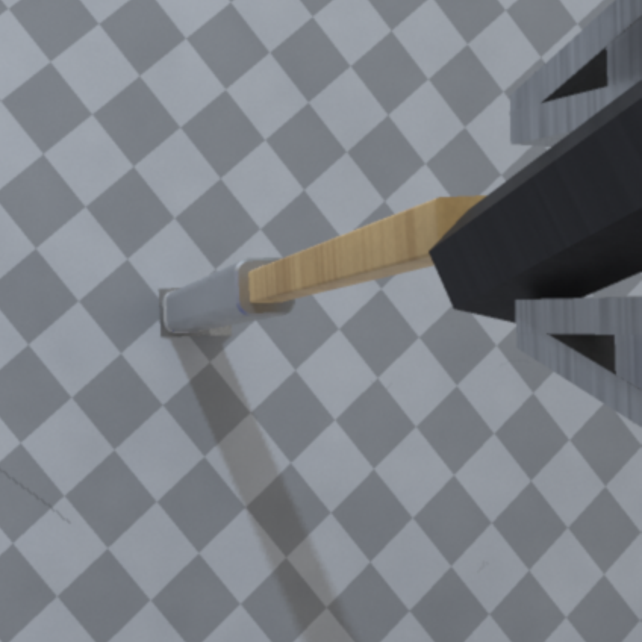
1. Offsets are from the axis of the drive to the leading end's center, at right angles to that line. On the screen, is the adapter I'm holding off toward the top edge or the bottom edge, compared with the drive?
bottom
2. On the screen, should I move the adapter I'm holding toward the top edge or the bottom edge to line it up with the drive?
top
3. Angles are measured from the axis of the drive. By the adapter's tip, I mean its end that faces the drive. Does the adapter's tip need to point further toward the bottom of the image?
No
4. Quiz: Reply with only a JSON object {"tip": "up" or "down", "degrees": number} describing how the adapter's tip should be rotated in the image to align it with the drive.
{"tip": "up", "degrees": 12}
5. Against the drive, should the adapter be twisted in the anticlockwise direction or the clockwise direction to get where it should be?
clockwise
